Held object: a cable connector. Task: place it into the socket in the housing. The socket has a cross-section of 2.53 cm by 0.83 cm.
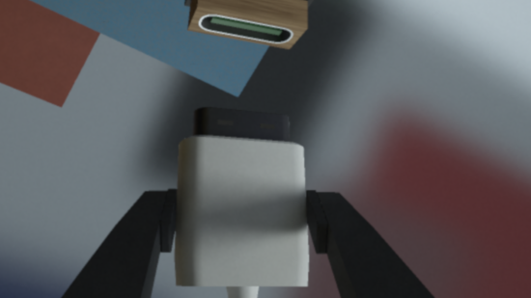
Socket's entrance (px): [246, 29]
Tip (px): [241, 114]
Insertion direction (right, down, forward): [0.07, -0.90, 0.43]
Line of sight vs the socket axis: 61°
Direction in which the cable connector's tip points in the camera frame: [0.01, -0.93, 0.38]
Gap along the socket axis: 24.8 mm
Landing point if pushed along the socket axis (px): [246, 29]
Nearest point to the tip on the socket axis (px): [241, 114]
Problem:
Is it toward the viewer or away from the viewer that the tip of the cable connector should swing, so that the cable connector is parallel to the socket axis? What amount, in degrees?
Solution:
3° away
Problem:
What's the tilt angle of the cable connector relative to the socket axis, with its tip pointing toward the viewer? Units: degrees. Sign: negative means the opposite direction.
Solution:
3
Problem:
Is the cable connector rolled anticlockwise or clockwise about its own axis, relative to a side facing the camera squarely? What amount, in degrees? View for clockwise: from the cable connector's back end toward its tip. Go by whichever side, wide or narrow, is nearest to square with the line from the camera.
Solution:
19° clockwise
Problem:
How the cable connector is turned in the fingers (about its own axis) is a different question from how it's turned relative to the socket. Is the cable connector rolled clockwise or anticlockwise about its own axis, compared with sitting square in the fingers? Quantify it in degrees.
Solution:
17° clockwise
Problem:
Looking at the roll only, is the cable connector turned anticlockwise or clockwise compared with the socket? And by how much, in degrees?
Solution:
2° clockwise
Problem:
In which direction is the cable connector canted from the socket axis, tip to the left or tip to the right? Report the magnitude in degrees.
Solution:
3° left
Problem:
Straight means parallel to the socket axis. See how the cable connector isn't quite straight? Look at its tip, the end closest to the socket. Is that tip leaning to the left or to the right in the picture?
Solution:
Left
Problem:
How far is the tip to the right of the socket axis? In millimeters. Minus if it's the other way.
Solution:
0.0
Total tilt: 5°
